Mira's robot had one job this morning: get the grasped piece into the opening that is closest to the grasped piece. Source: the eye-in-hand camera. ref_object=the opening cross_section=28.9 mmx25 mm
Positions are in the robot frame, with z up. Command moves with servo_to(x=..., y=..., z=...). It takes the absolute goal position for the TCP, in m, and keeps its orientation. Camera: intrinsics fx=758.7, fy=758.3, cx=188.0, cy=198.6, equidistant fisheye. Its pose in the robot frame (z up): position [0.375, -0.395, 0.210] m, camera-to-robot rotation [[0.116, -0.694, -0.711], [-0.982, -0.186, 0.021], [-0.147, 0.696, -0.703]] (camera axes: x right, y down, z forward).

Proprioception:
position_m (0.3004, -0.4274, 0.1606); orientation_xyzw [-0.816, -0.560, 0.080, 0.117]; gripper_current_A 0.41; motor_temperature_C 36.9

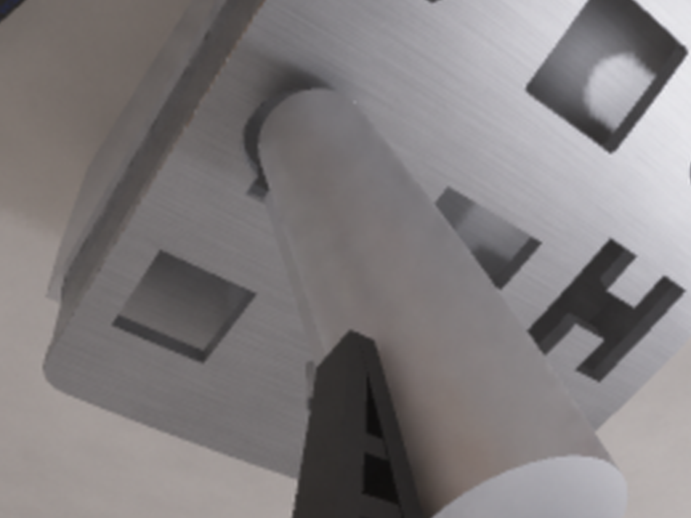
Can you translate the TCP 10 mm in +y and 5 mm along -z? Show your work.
Now at (0.3004, -0.4274, 0.1606)
Move by (0.0000, 0.0100, -0.0050)
x: 0.3004 + 0.0000 = 0.3004
y: -0.4274 + 0.0100 = -0.4174
z: 0.1606 - 0.0050 = 0.1556
Answer: servo_to(x=0.3004, y=-0.4174, z=0.1556)

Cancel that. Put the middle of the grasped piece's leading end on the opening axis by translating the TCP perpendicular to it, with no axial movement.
servo_to(x=0.2966, y=-0.4258, z=0.1618)
